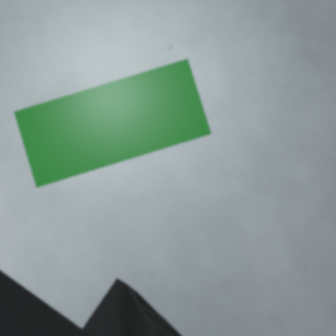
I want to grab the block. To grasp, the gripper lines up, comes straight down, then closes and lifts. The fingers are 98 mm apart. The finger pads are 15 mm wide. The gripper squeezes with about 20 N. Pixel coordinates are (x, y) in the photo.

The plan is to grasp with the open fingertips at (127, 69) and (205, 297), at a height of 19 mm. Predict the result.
It's held firmly, and lifts cleanly.
